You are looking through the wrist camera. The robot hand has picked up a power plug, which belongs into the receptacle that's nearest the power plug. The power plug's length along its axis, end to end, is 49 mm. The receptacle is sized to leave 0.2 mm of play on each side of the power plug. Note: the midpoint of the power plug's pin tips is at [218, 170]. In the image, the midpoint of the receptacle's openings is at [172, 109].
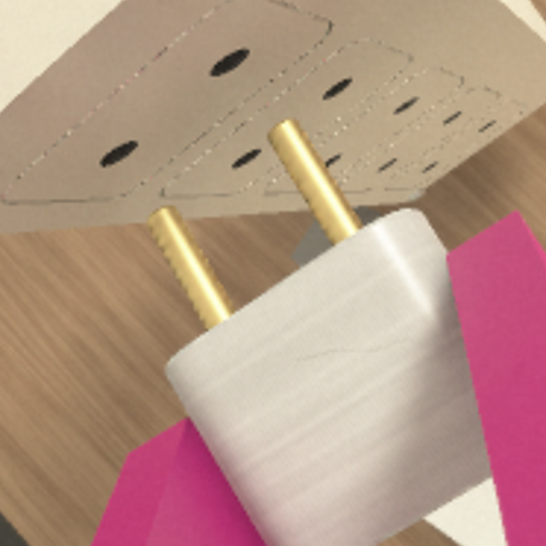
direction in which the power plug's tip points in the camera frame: [-0.52, -0.84, 0.17]
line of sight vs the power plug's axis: 72 degrees
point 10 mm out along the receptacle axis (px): [213, 174]
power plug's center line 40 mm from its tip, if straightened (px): [394, 444]
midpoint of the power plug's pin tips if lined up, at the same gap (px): [211, 170]
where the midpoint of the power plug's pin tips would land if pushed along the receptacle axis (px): [180, 109]
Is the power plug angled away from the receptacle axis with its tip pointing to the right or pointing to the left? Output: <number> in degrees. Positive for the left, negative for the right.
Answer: -1
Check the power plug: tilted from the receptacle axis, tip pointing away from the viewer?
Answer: yes
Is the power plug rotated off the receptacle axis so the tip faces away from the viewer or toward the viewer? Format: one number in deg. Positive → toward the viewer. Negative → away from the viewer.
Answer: -3
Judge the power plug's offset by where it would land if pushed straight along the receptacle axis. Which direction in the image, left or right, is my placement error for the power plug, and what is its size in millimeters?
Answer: Right, 0.8 mm
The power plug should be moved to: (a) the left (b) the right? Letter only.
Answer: a
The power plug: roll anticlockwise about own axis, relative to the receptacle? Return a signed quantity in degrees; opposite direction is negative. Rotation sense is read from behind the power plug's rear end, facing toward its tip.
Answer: -7
